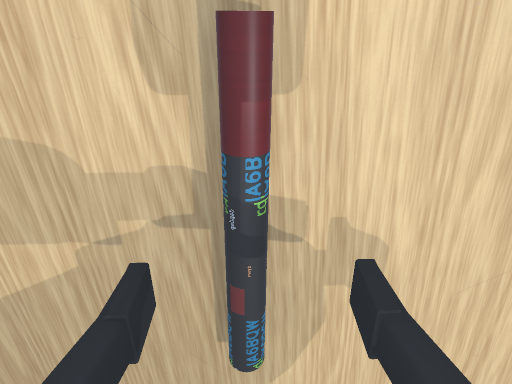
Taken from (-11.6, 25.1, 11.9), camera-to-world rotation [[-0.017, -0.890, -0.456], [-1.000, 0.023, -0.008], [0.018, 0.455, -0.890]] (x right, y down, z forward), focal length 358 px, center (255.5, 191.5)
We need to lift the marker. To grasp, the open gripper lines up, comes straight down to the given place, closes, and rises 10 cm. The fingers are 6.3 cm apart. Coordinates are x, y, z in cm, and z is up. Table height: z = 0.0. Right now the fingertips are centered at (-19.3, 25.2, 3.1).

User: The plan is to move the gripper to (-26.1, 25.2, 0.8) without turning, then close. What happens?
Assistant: It's held firmly, and lifts cleanly.
